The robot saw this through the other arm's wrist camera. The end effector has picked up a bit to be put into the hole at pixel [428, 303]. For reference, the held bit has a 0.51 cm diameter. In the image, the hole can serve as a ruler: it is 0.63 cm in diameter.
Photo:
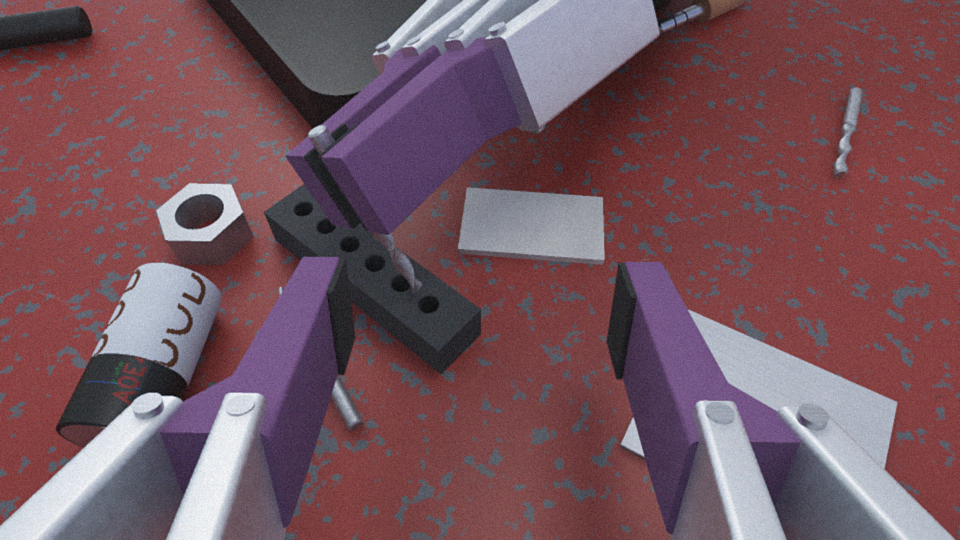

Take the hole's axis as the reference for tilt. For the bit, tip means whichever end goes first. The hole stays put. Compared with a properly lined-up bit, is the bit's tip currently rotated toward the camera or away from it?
The tip is rotated 19° toward the camera.
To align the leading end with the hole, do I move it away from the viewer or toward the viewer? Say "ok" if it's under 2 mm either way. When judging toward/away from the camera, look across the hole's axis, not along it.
toward
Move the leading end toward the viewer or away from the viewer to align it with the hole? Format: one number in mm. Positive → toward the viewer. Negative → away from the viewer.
3.0
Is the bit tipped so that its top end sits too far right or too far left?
left
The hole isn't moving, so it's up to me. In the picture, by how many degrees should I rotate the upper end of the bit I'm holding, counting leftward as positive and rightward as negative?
-20°
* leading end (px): (416, 288)
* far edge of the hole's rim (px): (427, 295)
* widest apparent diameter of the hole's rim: 21 px
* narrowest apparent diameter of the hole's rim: 17 px
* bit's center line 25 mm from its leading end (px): (376, 224)
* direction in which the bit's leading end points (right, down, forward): [0.39, 0.72, 0.58]
